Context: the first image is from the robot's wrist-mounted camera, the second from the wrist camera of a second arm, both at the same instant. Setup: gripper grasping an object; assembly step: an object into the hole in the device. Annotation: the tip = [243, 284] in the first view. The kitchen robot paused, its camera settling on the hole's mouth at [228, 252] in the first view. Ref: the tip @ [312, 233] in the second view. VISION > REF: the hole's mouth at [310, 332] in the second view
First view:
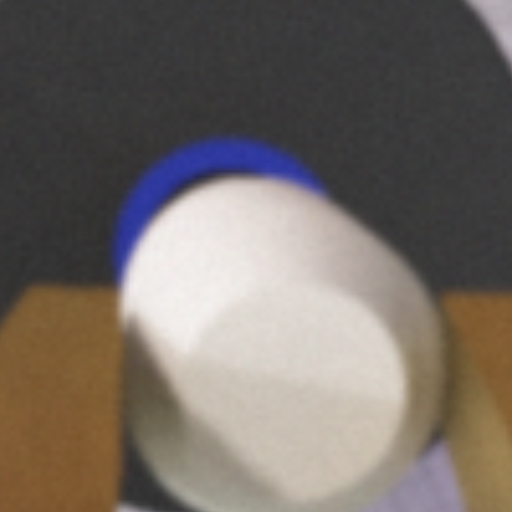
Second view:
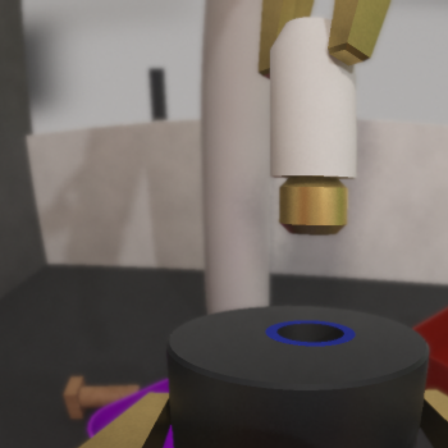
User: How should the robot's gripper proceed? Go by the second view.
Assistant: It's lined up and straight, so guide it straight in.
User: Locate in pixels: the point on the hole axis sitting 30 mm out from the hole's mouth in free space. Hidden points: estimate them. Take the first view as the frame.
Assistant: [246, 291]
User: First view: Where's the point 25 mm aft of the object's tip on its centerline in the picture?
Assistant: [261, 325]
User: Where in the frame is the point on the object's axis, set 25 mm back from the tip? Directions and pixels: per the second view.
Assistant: [313, 133]
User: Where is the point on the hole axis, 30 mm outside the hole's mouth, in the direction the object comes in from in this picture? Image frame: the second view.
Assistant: [313, 216]
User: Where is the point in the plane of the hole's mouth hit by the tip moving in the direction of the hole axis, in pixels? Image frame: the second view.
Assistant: [310, 332]
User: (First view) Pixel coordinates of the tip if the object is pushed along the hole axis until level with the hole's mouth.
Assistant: [227, 252]
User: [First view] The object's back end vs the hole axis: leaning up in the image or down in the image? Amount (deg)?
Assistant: 0°
